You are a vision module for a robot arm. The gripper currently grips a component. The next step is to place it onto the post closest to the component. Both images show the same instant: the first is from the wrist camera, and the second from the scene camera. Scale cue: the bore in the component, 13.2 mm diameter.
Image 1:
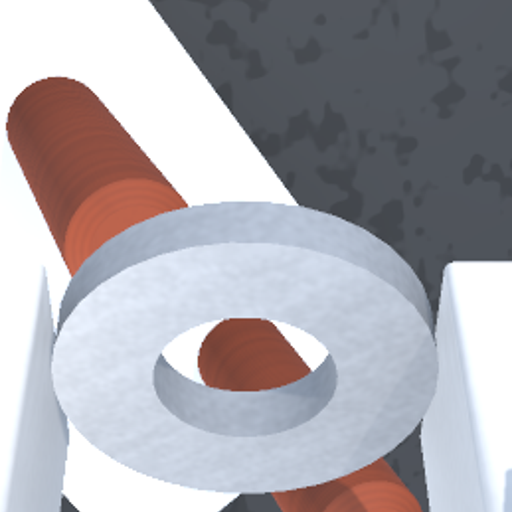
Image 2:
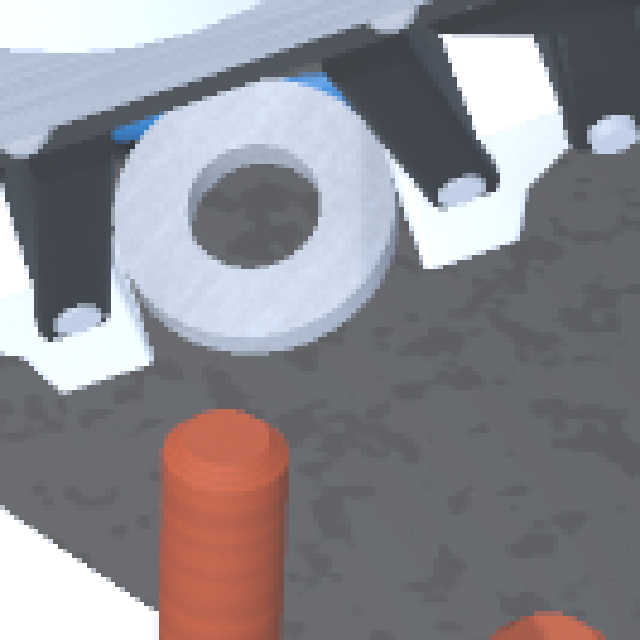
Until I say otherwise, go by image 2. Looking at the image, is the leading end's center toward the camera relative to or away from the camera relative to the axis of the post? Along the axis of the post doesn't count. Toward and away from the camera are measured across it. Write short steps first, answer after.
Image 2: leading end at [259, 224], post at [226, 436]
Image 1: leading end at [245, 334], post at [136, 251]
Let g be the gap along the axis, d the offset away from image 2's camera, and s the offset to the right in image 2
s ≈ 2.5 mm
In image 2 it looks 20.6 mm out along the axis: 0.78 g + 0.63 d = 20.6
In image 1 it looks 9.5 mm out along the axis: 0.39 g - 0.69 d + 0.61 s = 9.5
Solving: g = 24.5 mm, d = 2.3 mm
Answer: away
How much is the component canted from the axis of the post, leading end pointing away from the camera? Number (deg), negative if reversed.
29
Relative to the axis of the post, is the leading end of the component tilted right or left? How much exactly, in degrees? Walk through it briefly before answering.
Leading end at [259, 224]
10 mm back along its center line: [244, 180]
If it were straight, that would be at [262, 141]
The difference has a component of 16.7 px left
At about 10.41 px/mm, that's 16.7 / 10.41 = 1.6 mm
Its rear end leans asin(1.6 / 10) = 9° that way, so its leading end points right
Answer: right, 9 deg
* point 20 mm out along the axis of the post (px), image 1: [191, 336]
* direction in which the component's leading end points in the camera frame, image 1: [0.00, -0.64, 0.77]
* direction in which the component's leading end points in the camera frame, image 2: [0.17, 0.50, 0.85]
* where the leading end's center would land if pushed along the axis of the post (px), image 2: [252, 423]
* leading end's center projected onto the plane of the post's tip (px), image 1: [168, 230]
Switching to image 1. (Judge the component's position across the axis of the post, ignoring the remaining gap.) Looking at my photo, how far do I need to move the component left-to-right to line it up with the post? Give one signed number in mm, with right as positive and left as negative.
-2.9 mm
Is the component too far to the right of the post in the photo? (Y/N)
Y
